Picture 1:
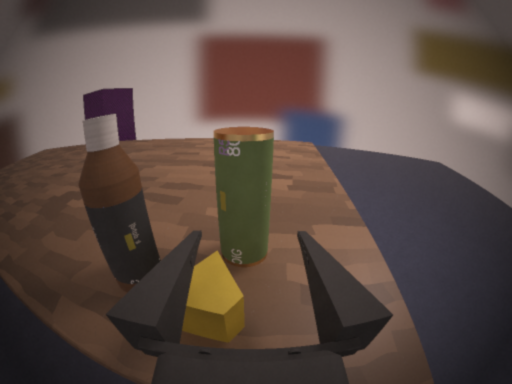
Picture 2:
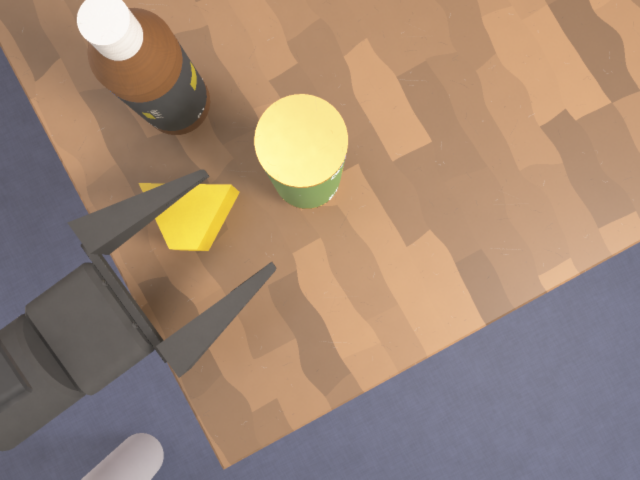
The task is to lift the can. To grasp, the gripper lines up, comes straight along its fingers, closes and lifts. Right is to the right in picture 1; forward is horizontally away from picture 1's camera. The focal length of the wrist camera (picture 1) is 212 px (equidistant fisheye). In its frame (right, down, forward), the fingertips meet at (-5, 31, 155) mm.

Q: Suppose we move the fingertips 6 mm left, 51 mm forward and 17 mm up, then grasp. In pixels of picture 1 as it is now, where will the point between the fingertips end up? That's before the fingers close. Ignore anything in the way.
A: (244, 185)

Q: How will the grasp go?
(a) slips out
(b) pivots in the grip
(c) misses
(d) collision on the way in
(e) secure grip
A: e

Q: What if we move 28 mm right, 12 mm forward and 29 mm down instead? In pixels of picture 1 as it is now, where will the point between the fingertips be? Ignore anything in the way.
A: (281, 252)

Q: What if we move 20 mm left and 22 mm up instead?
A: (221, 206)
